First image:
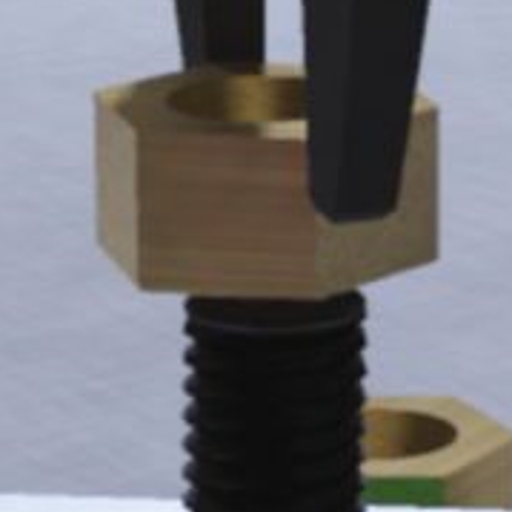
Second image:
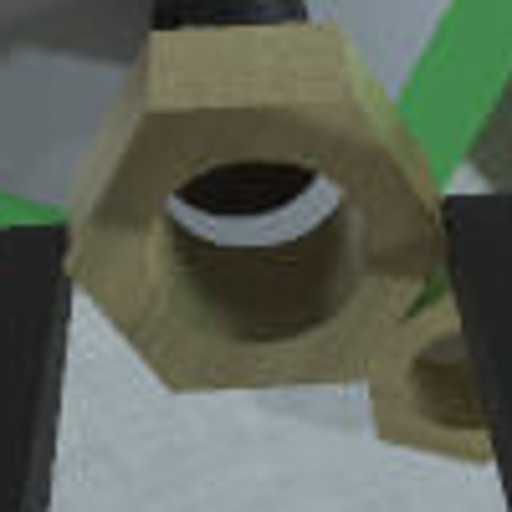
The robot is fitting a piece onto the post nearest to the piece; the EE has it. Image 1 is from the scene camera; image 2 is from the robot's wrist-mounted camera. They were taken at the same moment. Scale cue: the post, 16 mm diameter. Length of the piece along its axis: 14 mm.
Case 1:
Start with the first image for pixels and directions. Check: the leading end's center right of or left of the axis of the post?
Left
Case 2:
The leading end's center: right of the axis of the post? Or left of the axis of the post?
Left
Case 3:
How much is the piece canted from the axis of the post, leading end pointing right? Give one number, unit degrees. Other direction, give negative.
1
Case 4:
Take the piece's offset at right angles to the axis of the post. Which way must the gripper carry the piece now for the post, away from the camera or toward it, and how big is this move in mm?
Toward the camera, 1 mm.
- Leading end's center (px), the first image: [267, 253]
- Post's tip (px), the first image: [275, 296]
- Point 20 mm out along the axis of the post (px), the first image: [276, 67]
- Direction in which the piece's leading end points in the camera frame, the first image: [-0.03, 0.98, 0.21]
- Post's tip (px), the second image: [239, 147]
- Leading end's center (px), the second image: [251, 163]
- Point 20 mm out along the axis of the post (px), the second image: [249, 285]
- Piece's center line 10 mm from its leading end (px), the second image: [256, 229]
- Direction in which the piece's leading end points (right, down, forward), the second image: [-0.05, -0.50, 0.87]
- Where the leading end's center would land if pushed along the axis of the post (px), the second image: [249, 142]
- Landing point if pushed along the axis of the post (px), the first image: [267, 294]
